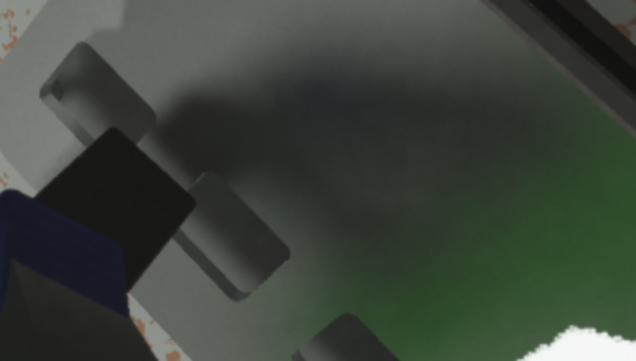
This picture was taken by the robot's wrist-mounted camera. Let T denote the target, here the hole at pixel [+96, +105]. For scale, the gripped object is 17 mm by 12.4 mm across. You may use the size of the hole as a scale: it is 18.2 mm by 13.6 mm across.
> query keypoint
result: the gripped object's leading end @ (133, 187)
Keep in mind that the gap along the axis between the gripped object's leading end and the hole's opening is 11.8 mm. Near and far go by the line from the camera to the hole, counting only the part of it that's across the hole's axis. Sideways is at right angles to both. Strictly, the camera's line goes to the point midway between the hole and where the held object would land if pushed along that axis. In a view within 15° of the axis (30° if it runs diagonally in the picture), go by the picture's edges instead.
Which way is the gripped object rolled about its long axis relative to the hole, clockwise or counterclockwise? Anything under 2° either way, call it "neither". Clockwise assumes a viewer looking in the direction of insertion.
neither
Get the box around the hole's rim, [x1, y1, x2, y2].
[35, 36, 161, 173]
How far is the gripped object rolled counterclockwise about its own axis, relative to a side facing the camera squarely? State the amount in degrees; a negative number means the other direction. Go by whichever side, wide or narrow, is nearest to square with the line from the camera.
-0.3
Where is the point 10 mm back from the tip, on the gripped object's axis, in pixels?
(106, 216)
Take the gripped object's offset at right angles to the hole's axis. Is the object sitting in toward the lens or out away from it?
in
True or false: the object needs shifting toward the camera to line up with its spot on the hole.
False
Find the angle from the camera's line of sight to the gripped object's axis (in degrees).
34.1
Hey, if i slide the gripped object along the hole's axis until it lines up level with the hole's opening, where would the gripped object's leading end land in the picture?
(164, 166)
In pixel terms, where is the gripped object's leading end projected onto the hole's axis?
(60, 122)
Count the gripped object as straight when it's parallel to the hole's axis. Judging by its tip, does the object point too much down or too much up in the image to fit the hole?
up
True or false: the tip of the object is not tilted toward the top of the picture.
False
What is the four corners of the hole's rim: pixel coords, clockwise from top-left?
(81, 36), (161, 117), (110, 173), (35, 94)
